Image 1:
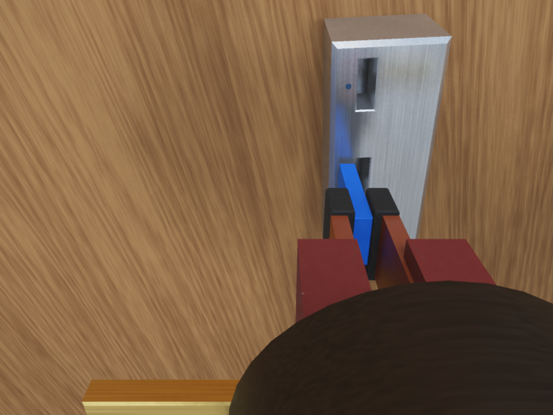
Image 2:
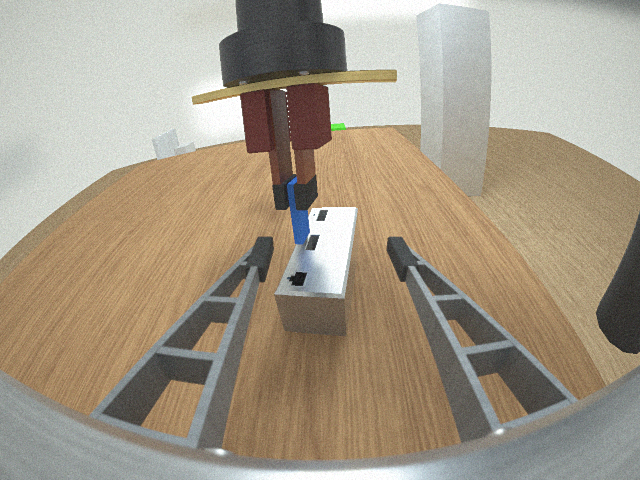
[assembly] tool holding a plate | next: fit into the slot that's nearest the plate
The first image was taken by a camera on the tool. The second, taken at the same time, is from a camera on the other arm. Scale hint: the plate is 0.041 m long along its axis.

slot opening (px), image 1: (360, 178)
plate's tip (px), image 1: (345, 184)
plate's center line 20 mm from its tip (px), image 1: (352, 209)
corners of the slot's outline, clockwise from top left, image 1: (353, 158), (370, 158), (367, 197), (351, 198)
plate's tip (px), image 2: (302, 238)
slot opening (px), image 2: (312, 242)
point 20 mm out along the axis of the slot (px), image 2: (309, 216)
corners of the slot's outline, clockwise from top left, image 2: (310, 234), (319, 234), (314, 249), (305, 249)
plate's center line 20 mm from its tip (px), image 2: (299, 211)
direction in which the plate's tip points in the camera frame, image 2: [0.09, 0.88, 0.47]
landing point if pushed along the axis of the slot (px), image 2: (303, 242)
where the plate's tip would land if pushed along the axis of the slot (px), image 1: (344, 179)
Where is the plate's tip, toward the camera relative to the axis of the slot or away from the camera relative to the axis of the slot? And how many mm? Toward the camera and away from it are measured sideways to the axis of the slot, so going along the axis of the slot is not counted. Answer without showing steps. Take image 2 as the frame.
1.7 mm away
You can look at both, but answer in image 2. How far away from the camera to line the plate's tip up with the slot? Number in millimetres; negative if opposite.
-1.7
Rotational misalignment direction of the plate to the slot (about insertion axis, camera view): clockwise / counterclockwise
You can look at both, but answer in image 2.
clockwise
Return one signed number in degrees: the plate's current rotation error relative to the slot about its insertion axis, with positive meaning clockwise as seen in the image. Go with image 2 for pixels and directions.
3
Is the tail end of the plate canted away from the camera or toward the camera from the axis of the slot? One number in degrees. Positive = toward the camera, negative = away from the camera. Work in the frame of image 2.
-5
